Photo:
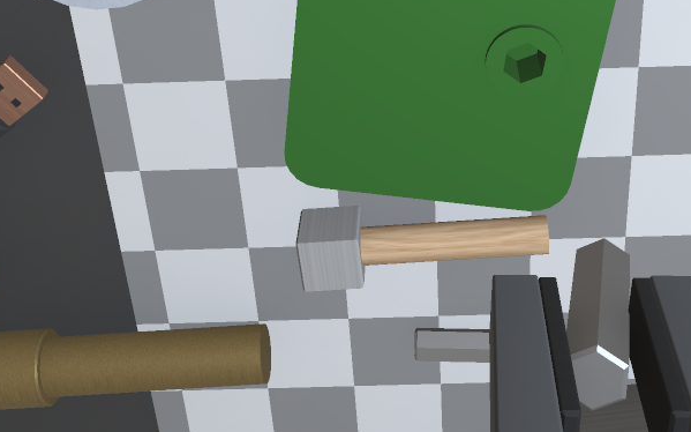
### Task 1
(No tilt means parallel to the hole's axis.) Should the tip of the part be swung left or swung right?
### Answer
It should be swung left.
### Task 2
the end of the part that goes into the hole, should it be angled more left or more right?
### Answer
left
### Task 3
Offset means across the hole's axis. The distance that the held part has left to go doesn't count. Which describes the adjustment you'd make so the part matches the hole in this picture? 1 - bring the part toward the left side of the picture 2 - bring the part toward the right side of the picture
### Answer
1
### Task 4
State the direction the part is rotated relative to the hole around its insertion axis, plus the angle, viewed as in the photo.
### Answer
counterclockwise, 7°
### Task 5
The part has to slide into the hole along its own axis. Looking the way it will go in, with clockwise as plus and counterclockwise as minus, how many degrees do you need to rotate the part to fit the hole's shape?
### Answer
+7°
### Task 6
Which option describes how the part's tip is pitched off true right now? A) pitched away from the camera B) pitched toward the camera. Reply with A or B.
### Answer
A
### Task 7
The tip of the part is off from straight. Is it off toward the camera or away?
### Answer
away
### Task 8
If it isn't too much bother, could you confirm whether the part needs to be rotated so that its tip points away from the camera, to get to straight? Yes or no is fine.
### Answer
No
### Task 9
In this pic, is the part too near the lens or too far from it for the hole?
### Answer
Too near
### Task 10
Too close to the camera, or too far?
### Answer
Too close.
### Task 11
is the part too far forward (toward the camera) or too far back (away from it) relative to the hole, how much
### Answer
too far forward, 1.6 mm
